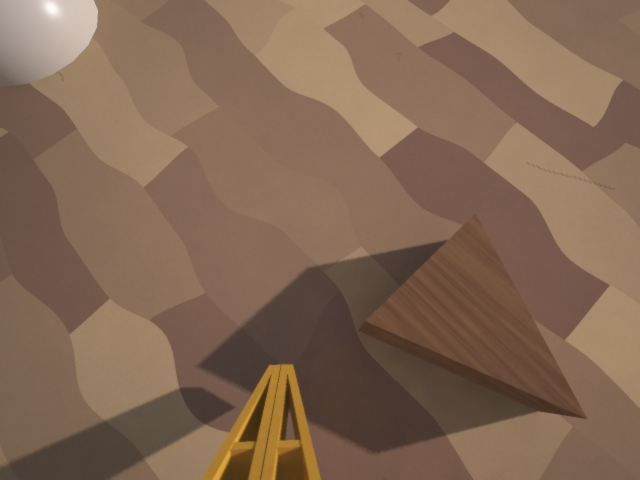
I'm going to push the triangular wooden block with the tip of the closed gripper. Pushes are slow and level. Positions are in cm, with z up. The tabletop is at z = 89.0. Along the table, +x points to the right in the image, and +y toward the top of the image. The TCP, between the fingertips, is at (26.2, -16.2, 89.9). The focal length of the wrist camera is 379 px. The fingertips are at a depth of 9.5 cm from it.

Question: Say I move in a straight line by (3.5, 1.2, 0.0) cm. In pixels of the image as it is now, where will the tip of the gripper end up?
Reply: (419, 331)

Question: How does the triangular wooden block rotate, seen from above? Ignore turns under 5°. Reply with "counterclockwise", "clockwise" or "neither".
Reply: clockwise

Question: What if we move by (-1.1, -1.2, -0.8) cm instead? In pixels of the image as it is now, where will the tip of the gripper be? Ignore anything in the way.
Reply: (242, 430)

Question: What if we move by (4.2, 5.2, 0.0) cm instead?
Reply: (429, 193)

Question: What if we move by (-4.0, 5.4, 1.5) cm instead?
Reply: (130, 158)

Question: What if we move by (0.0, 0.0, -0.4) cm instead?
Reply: (283, 379)

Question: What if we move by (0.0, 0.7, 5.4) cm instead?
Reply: (240, 318)

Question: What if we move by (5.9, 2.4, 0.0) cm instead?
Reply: (501, 284)
